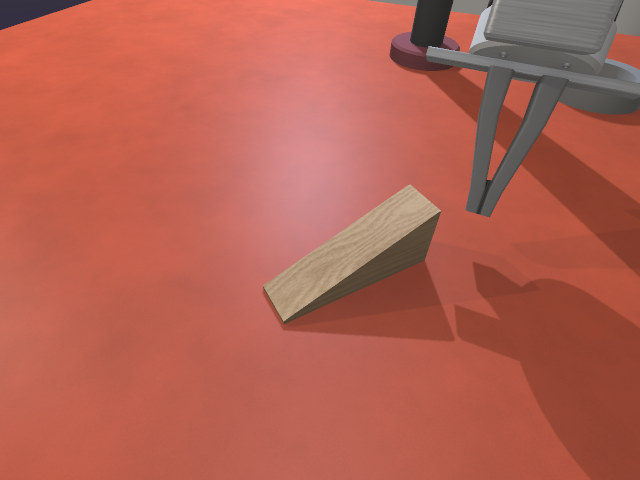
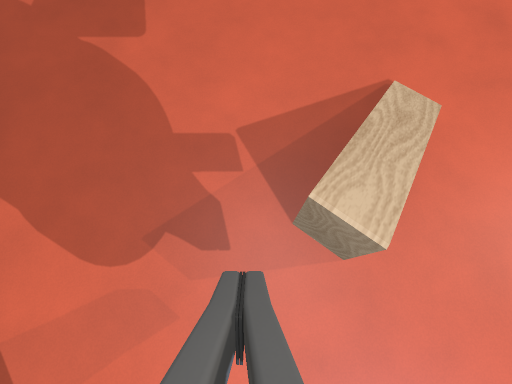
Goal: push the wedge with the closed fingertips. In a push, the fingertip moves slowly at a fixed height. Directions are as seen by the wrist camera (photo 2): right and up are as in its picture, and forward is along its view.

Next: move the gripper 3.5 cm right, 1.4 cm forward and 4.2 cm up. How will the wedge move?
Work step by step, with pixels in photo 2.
The push goes from [243, 291] to [329, 178].
In photo 2, it goes mostly up.
The center of mass is at [367, 172]. Projected to the push's height, it's at [378, 161].
The push's line passes left of the center of mass.
Pushing up, left of the center of mass, turns it clockwise.
Answer: It slides, and turns clockwise by about 10° (seen from above).

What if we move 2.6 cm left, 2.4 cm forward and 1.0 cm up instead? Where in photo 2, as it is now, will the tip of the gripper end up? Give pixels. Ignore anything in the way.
[188, 249]

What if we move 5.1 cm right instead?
[384, 291]

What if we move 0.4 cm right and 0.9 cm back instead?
[253, 302]
